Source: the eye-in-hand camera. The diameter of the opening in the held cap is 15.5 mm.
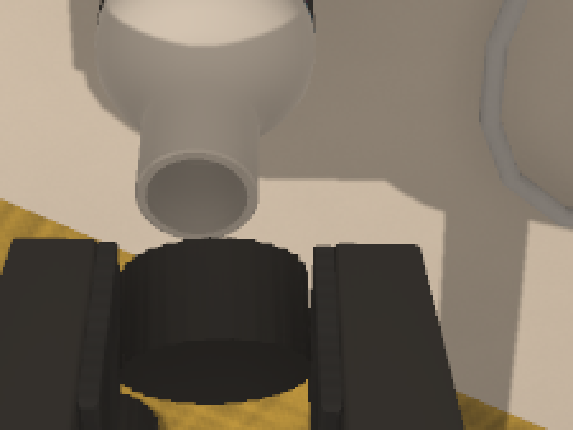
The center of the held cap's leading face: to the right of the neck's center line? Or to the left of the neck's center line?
right

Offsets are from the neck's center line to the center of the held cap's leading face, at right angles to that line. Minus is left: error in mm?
2.4 mm

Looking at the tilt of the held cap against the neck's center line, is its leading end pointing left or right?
left

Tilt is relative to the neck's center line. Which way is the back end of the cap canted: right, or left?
It's canted right.

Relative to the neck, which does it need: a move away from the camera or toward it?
away

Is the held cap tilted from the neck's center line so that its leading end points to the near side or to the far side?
near side

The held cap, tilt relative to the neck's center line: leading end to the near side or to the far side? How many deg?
near side, 21°

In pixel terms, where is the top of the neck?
[196, 197]

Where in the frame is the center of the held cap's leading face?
[213, 275]

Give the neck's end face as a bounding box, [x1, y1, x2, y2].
[135, 150, 258, 241]

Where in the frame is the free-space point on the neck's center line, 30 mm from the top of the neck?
[185, 402]

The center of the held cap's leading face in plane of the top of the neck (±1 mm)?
no

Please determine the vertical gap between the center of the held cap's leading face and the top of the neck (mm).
13.1 mm

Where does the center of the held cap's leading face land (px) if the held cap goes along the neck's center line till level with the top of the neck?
[216, 194]

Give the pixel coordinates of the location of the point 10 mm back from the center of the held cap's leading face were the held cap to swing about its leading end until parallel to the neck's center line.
[210, 346]
